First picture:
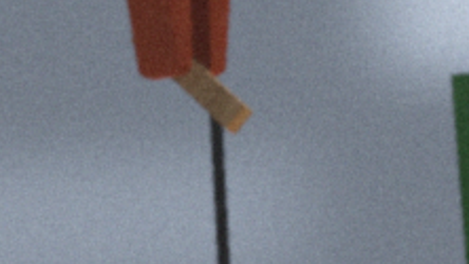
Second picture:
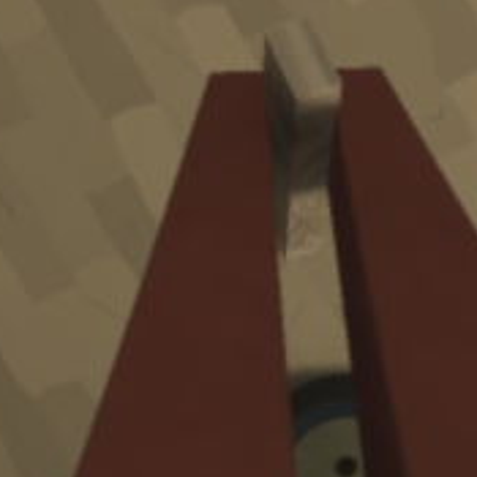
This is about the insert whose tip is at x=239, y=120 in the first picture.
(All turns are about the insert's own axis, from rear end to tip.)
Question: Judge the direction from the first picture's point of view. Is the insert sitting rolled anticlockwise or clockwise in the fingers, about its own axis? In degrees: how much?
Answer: 22 deg clockwise
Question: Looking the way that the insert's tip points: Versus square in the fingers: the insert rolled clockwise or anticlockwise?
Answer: Anticlockwise
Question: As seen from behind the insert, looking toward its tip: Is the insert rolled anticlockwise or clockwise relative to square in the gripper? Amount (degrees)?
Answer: 22 deg anticlockwise
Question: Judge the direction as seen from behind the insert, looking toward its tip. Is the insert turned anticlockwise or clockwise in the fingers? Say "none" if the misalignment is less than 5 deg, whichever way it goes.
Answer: Anticlockwise
